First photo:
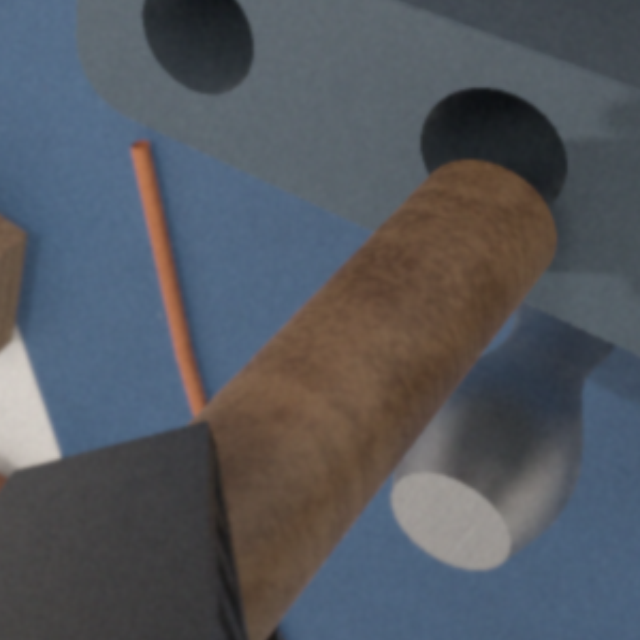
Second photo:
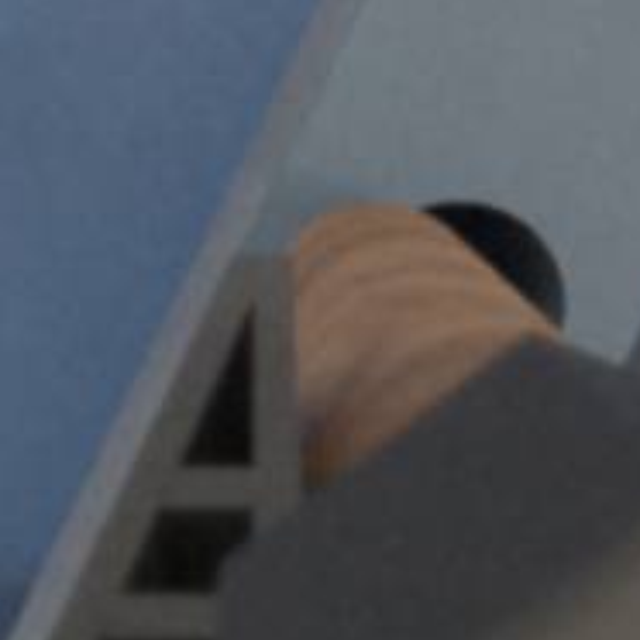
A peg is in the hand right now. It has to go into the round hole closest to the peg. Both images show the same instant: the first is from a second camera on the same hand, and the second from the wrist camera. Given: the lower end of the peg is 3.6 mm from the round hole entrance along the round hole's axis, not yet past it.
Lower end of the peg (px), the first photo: (484, 224)
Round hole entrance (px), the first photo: (490, 156)
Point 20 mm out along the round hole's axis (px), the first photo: (415, 249)
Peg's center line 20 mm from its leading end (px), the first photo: (399, 323)
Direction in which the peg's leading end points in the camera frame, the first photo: [0.61, -0.51, 0.61]
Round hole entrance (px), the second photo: (459, 306)
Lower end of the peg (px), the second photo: (376, 308)
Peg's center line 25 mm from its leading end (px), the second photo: (406, 369)
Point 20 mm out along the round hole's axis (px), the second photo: (494, 365)
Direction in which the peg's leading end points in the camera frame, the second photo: [0.00, -0.03, 1.00]
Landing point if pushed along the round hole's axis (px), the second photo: (372, 299)
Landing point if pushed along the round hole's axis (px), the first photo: (496, 208)
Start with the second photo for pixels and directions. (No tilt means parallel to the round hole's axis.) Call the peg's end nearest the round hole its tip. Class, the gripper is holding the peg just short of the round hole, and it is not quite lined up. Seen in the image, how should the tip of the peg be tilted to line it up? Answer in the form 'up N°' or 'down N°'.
up 3°
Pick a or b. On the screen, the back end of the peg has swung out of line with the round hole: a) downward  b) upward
b
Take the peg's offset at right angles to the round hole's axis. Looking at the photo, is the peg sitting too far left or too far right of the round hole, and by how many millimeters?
Too far left, 6.8 mm
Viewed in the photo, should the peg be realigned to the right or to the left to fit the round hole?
Right
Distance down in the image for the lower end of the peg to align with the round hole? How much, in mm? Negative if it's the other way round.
0.6
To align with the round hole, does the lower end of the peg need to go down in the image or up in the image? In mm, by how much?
0.6 mm down
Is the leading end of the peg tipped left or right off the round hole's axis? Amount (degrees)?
0°
